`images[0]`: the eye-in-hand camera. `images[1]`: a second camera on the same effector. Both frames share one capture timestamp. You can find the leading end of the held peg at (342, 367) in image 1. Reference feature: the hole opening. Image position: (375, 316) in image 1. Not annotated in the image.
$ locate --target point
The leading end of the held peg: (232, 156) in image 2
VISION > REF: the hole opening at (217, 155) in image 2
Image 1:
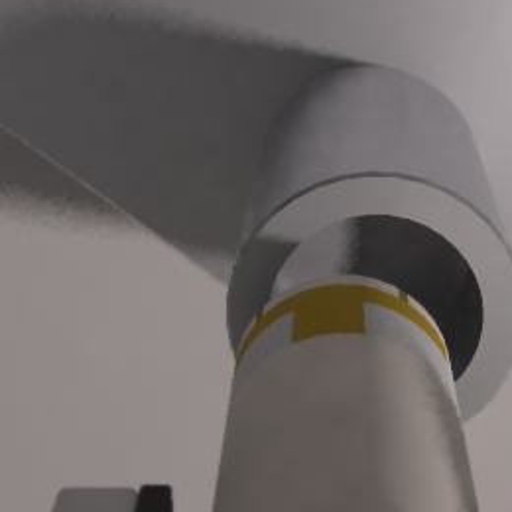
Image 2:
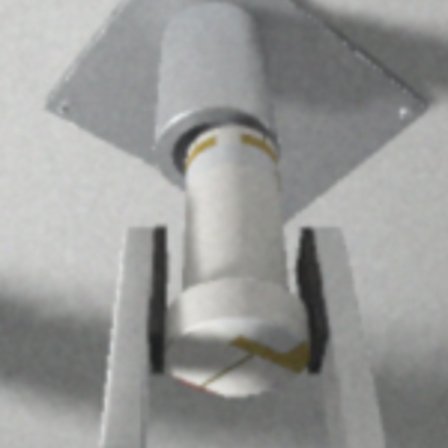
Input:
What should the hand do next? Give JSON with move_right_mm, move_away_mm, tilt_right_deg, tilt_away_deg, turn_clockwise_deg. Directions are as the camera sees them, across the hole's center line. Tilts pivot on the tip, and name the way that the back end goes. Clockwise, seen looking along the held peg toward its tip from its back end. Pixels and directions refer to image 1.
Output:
{"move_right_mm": 3.3, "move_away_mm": -3.3, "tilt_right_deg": -1, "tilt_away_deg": -1, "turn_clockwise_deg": 0}
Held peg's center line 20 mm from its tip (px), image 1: (344, 487)
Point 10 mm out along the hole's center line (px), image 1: (378, 363)
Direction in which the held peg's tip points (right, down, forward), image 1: [-0.02, -0.22, 0.98]
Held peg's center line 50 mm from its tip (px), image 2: (236, 345)
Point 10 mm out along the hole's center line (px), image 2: (217, 186)
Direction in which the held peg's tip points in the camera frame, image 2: [0.03, -0.72, 0.70]
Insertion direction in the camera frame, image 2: [0.02, -0.73, 0.68]
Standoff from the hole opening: 4 mm
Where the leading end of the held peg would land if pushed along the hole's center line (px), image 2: (231, 145)
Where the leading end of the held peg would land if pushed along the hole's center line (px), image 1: (342, 349)

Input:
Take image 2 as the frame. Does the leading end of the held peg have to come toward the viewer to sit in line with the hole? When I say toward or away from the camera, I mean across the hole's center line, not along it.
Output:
No

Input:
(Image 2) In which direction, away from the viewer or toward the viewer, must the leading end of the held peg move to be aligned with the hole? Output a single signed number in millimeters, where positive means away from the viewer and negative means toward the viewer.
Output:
3
